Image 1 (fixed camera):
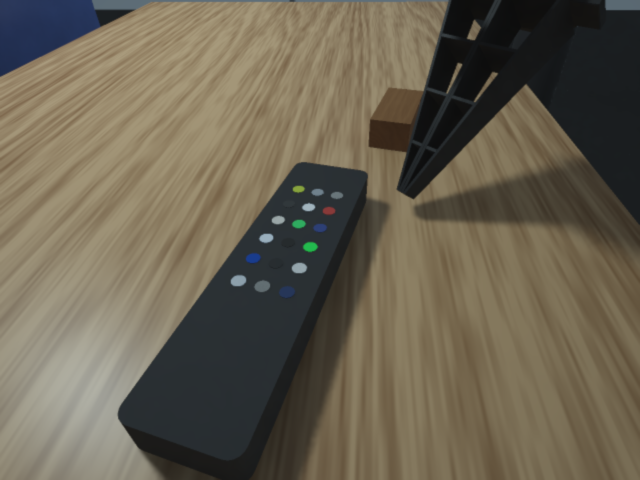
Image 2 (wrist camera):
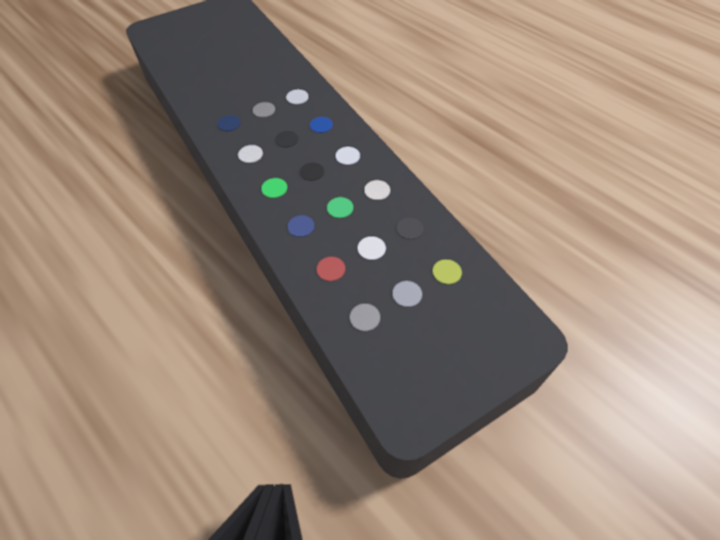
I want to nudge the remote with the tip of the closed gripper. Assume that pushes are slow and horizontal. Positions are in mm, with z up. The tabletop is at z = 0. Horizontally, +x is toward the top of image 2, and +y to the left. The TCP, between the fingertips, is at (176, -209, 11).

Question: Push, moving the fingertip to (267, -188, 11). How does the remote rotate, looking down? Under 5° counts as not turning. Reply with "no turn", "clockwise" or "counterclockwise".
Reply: no turn

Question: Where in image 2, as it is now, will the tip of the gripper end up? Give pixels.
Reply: (234, 182)

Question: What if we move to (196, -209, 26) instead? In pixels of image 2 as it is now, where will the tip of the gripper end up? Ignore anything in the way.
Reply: (274, 395)

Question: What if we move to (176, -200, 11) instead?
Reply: (231, 515)
